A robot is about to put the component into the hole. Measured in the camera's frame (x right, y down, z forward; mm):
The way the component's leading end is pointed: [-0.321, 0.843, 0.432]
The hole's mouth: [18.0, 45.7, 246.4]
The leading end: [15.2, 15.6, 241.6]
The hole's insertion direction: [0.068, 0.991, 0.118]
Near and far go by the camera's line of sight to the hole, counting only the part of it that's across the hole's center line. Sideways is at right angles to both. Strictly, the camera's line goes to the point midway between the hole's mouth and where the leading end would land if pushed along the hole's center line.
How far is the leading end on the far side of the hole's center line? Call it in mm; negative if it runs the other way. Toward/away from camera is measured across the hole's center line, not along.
-1.3
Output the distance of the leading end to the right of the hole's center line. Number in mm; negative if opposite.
-0.6
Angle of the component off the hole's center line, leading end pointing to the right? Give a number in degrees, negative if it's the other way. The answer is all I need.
-23
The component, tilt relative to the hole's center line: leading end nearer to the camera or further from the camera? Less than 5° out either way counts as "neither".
further
